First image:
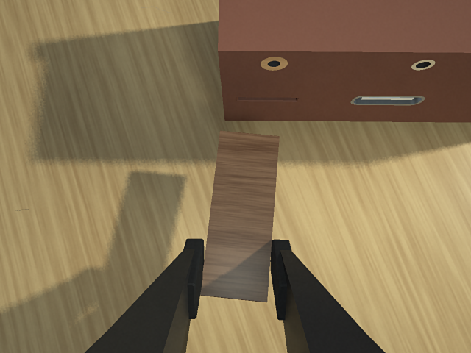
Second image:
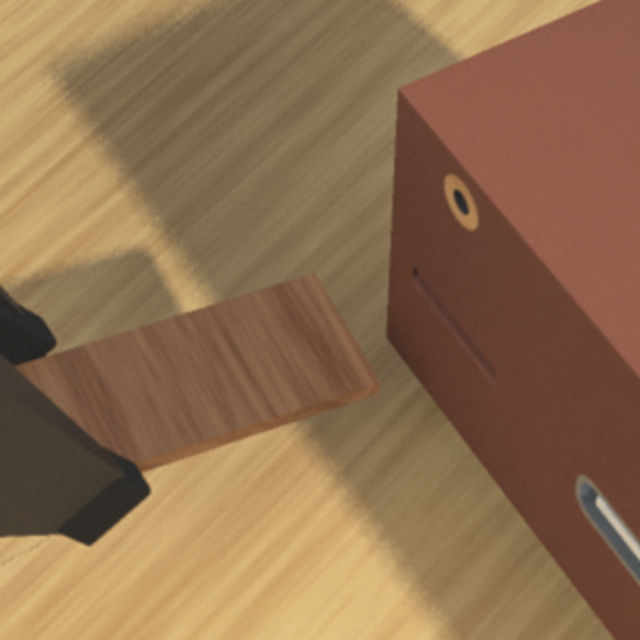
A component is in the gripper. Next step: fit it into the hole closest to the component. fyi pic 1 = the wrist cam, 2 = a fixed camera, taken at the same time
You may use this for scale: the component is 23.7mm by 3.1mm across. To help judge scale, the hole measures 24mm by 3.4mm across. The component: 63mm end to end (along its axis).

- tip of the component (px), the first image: (249, 134)
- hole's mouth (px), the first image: (267, 99)
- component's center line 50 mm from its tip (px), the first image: (237, 262)
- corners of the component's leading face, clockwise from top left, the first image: (220, 130), (279, 135), (278, 138), (220, 133)
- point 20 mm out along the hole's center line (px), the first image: (267, 147)
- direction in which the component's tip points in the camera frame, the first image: [0.10, -0.96, 0.27]
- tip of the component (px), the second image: (346, 332)
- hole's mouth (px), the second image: (451, 322)
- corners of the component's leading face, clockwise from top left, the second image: (315, 272), (381, 381), (379, 393), (313, 284)
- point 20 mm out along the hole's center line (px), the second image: (340, 374)
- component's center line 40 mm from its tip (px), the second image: (108, 408)
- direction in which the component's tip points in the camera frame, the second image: [0.92, -0.29, 0.28]
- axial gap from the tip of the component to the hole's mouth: 14.7 mm
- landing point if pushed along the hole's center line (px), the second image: (426, 294)
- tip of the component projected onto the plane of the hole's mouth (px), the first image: (249, 100)
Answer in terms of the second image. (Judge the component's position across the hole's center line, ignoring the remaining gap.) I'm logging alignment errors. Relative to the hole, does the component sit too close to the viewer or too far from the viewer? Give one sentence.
It sits too far from the viewer.
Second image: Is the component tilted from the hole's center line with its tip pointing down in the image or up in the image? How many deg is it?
down, 7°
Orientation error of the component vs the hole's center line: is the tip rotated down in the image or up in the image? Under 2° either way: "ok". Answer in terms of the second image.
down
